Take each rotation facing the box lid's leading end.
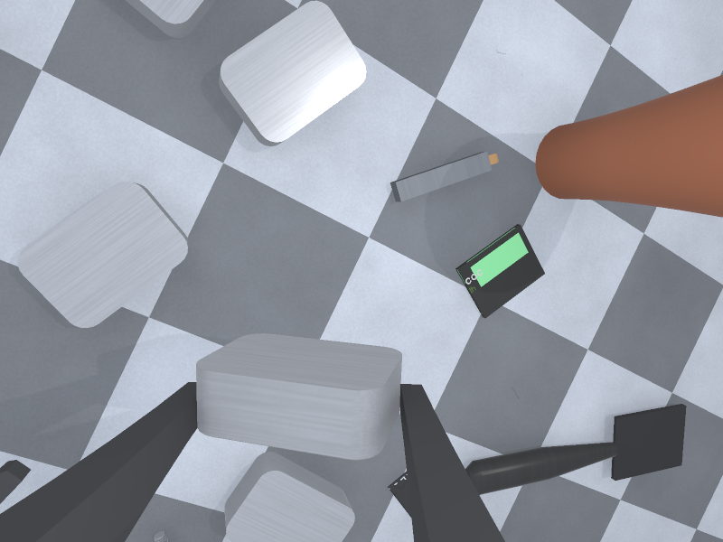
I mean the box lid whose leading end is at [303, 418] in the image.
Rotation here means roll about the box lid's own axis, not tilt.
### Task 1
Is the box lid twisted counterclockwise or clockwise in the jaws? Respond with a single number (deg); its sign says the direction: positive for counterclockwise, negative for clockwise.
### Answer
14.0
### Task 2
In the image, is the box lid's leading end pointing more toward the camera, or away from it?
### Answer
away
